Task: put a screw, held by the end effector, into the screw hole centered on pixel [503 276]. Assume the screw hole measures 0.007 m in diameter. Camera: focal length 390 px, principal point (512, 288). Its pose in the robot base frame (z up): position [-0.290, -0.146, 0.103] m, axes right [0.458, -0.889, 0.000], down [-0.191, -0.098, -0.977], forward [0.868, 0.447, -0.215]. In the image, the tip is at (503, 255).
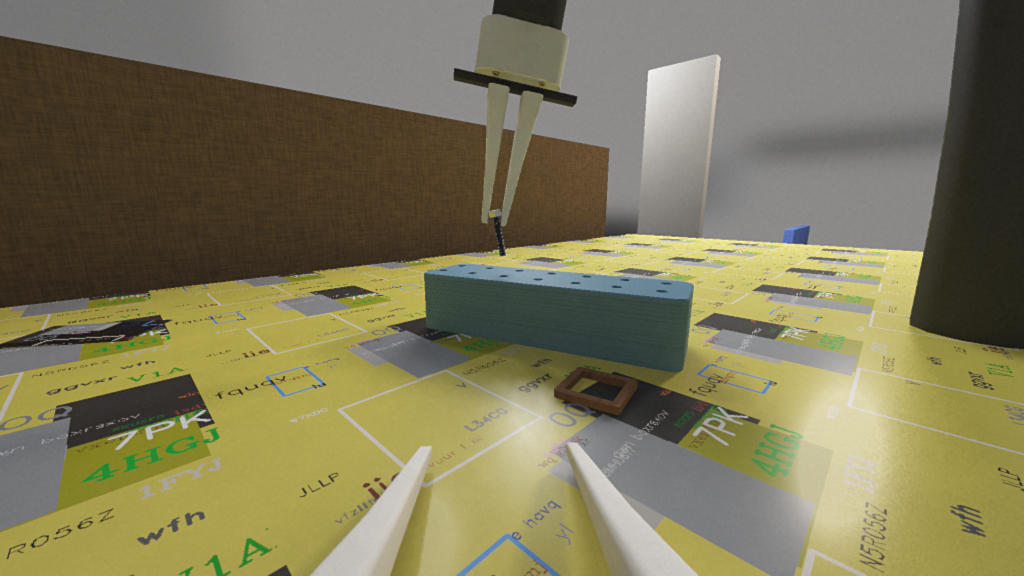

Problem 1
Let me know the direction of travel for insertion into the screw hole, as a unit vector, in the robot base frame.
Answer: [0.00, 0.00, -1.00]
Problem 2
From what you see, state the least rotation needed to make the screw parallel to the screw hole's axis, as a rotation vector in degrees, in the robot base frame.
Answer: [9, 6, 0]
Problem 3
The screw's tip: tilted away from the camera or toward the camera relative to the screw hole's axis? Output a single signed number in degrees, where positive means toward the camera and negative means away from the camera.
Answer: -2
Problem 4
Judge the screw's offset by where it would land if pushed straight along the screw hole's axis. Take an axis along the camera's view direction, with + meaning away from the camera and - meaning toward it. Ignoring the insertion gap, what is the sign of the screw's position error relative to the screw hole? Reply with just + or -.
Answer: +
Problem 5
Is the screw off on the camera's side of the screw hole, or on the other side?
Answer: the other side
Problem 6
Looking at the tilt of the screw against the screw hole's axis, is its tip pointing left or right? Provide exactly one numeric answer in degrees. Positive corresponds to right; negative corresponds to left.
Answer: 11
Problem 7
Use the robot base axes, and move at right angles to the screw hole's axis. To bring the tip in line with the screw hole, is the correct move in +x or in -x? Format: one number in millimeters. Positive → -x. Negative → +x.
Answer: 16
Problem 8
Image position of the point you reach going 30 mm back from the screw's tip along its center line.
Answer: (496, 219)
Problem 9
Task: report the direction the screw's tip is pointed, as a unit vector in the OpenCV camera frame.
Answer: [0.18, 0.95, 0.24]
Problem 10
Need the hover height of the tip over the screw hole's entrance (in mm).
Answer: 13 mm
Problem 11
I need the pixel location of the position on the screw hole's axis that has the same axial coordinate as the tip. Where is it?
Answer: (503, 258)
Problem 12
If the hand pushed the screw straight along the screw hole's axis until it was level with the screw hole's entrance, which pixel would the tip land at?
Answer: (503, 271)
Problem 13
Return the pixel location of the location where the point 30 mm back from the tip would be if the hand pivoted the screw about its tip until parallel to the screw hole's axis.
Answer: (502, 218)
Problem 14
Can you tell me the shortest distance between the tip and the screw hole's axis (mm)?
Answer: 18 mm
